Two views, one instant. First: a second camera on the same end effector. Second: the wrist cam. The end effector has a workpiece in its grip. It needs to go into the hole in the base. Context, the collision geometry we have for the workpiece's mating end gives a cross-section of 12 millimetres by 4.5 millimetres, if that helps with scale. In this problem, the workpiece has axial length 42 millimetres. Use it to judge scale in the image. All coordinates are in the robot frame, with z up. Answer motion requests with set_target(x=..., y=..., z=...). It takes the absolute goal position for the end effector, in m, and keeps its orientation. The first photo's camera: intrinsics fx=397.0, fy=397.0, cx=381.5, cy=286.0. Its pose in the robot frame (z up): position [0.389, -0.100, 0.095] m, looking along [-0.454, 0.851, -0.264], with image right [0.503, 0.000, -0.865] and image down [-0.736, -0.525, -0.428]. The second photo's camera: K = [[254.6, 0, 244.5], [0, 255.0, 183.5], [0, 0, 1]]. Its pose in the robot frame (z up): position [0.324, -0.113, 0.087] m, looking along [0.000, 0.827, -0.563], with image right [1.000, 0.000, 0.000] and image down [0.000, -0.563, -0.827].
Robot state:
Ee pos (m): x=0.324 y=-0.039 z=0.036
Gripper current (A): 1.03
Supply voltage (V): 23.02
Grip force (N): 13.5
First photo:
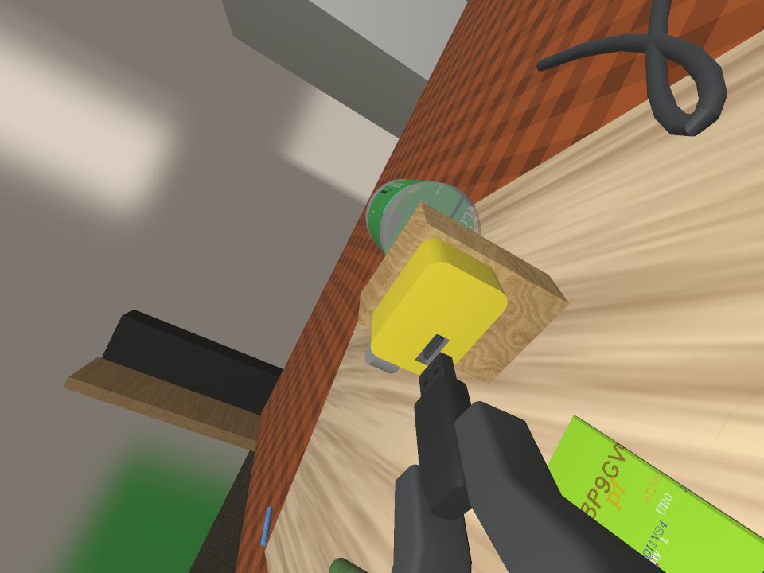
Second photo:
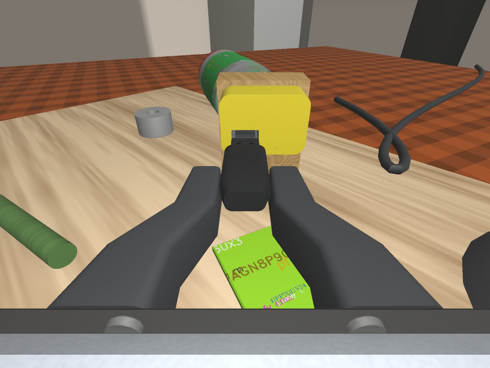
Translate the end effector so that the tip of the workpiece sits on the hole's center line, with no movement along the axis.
set_target(x=0.324, y=-0.039, z=0.036)
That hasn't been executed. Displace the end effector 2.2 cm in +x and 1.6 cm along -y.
set_target(x=0.346, y=-0.055, z=0.036)
